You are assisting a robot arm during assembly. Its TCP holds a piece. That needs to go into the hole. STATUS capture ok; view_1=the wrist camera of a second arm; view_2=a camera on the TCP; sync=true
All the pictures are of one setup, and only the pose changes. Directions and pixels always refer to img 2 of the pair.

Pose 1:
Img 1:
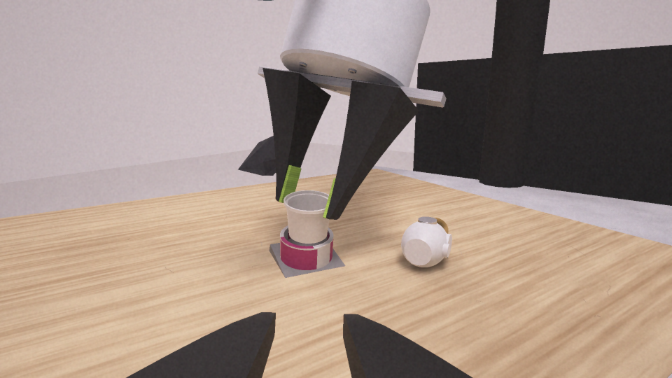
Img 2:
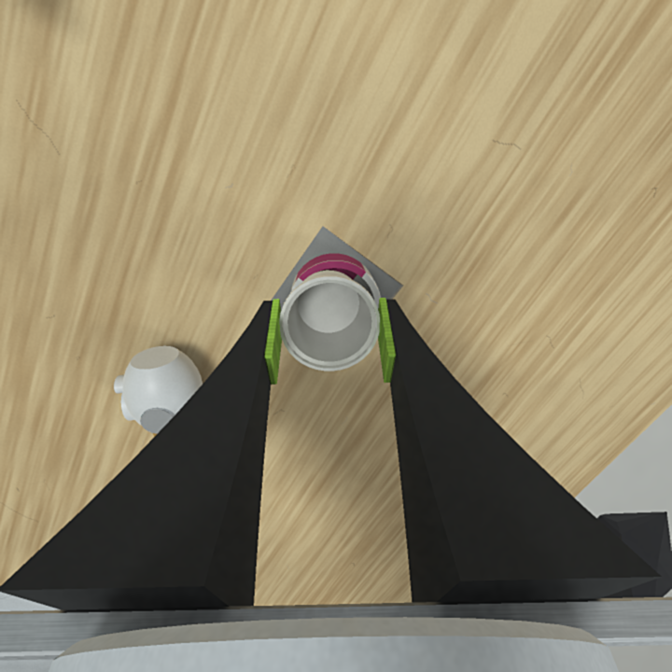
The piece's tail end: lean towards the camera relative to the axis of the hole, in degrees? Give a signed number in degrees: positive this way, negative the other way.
0
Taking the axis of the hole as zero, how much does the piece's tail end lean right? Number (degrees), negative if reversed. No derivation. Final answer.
0
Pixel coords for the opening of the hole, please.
(335, 307)
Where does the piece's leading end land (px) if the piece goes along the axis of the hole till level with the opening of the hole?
(328, 301)
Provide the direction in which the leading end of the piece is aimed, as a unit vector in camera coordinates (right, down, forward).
[-0.04, -0.38, 0.92]

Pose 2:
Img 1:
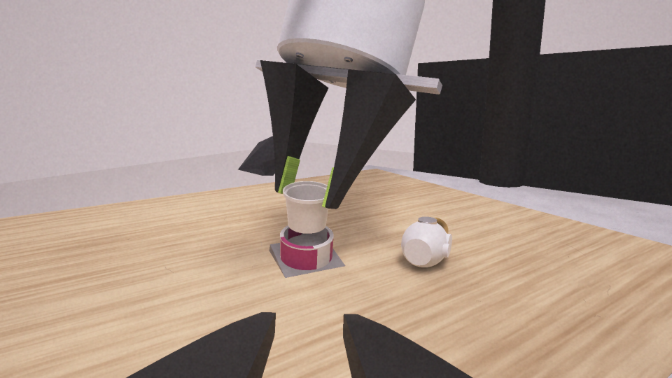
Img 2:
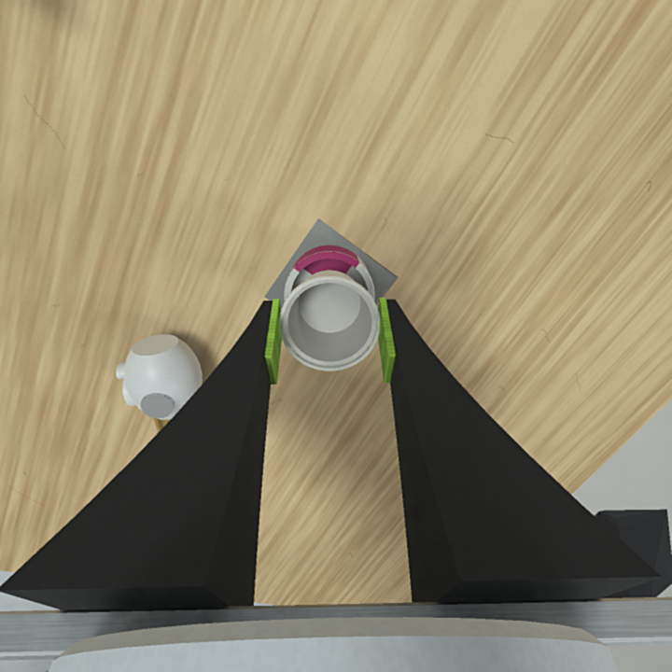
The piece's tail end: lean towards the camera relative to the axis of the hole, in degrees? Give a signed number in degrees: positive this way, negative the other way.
0
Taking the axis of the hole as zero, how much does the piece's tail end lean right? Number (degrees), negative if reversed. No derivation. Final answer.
0
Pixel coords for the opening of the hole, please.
(329, 297)
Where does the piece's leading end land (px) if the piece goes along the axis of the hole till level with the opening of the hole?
(329, 297)
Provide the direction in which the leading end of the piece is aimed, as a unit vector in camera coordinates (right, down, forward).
[-0.02, -0.38, 0.92]

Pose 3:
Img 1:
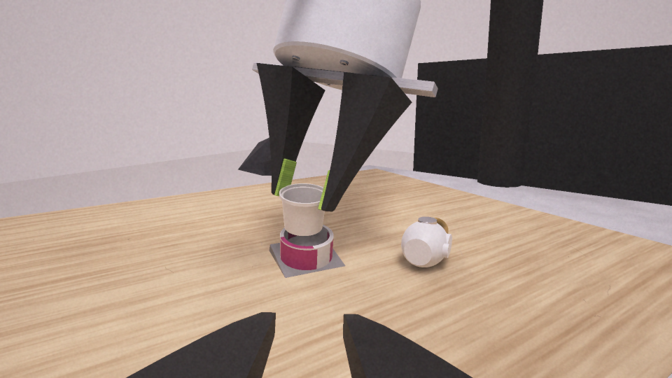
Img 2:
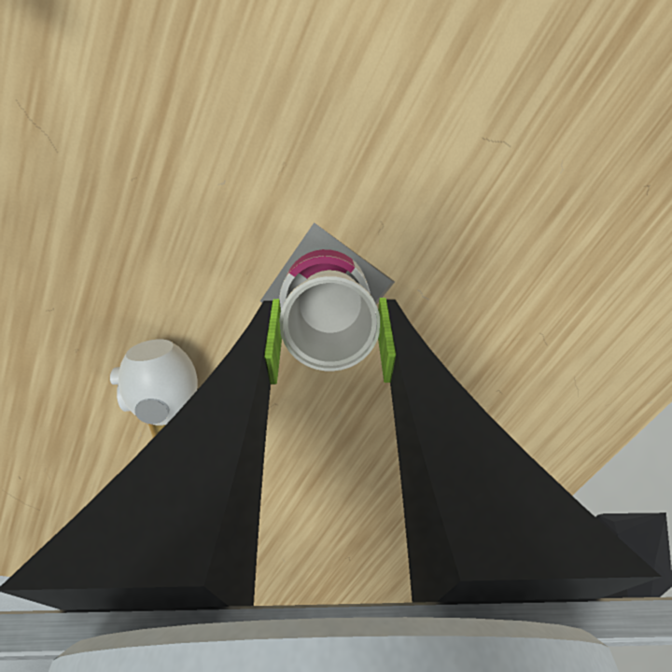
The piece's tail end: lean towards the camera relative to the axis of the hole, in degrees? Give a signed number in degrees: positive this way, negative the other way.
0
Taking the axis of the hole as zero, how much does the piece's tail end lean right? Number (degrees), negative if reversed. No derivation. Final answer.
0
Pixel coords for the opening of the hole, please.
(325, 302)
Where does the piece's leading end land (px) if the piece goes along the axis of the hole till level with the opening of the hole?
(330, 298)
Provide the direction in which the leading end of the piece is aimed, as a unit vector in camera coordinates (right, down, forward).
[-0.01, -0.38, 0.93]

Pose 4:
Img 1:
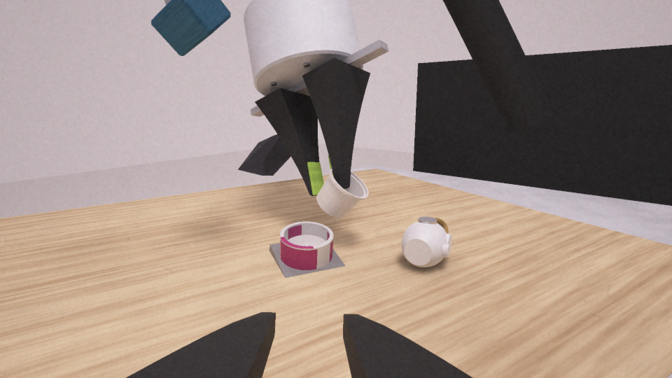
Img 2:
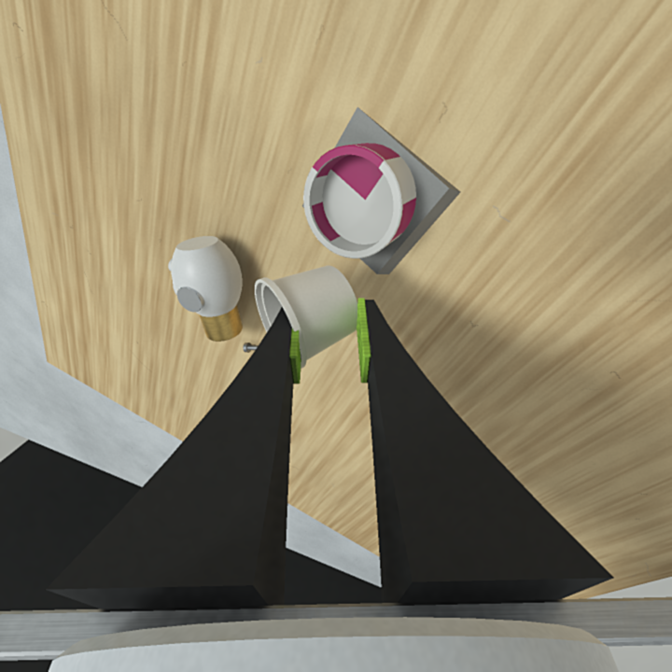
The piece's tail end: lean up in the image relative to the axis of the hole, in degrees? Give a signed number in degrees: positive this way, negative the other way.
-8
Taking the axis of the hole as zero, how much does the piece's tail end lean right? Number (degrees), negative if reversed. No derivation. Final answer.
-30
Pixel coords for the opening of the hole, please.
(349, 205)
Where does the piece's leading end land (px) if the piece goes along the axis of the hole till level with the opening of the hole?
(350, 290)
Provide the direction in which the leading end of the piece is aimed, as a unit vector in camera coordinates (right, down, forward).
[0.83, -0.39, 0.39]

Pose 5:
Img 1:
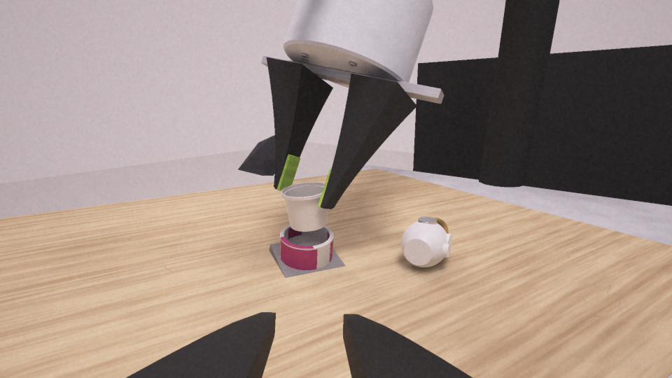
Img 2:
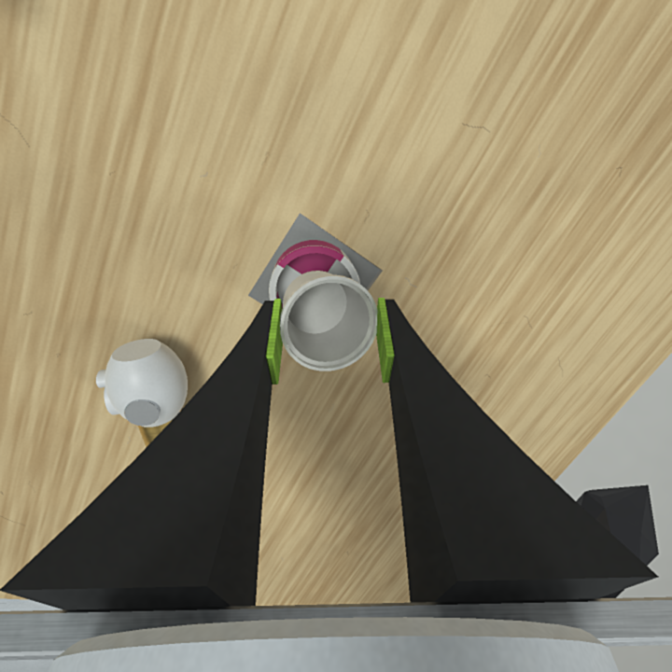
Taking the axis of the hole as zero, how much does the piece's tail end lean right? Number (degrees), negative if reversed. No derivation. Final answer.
9
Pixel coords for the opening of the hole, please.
(315, 292)
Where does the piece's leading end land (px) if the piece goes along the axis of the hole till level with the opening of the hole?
(315, 298)
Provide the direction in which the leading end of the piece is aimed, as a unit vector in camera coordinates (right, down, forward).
[-0.24, -0.37, 0.90]

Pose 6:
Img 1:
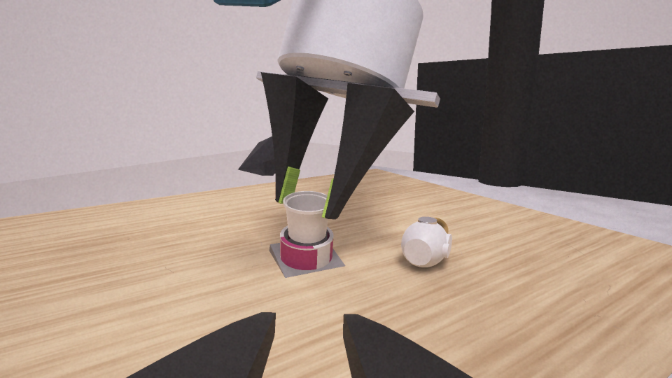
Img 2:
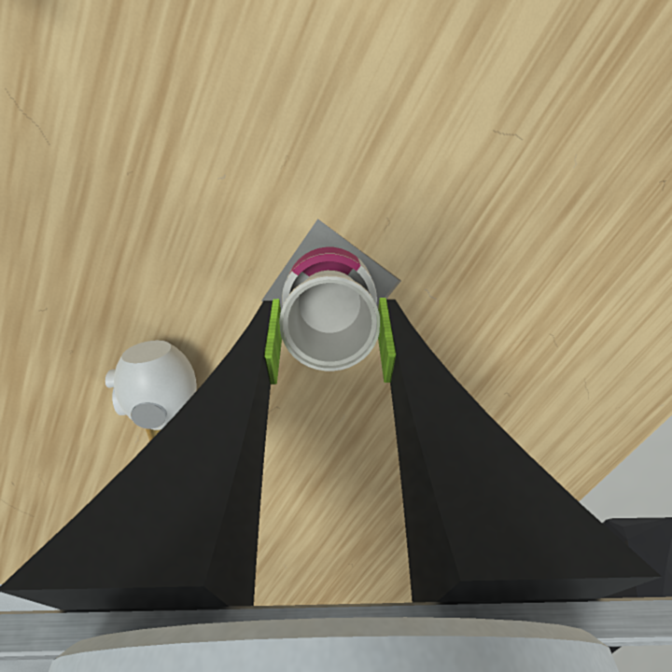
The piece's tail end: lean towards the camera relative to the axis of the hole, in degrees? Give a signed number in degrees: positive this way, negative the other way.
0
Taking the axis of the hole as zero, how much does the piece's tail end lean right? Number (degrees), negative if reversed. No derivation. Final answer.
0
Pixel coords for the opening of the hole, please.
(329, 302)
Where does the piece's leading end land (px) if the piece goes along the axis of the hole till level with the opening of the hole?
(329, 303)
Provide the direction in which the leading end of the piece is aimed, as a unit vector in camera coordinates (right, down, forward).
[-0.02, -0.38, 0.93]
